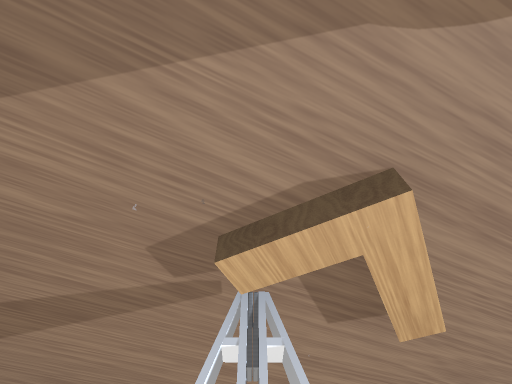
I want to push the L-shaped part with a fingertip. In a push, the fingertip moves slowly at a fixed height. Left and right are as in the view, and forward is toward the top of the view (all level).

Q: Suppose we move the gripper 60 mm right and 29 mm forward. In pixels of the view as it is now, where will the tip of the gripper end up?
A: (403, 253)

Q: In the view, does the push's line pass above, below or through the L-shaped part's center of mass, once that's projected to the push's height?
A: Through it

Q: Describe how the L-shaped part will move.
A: It slides along with almost no turn.

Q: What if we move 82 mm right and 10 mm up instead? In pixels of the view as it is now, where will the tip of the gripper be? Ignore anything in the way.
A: (445, 319)
